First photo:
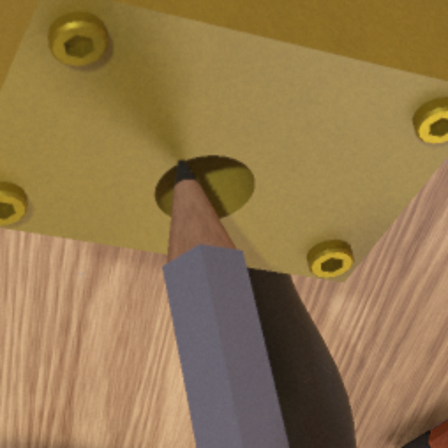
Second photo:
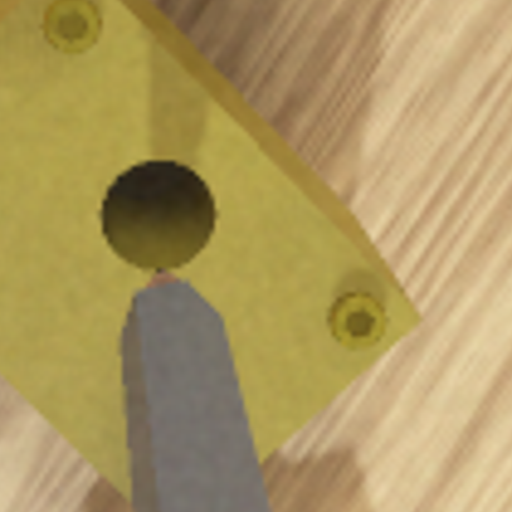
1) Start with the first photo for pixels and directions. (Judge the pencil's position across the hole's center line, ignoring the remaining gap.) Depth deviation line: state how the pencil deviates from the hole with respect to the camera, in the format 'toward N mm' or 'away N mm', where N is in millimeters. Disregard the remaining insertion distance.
toward 6.3 mm
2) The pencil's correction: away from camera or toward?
Away from the camera.
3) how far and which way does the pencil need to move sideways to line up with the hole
2.3 mm right
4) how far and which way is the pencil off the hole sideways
2.3 mm left
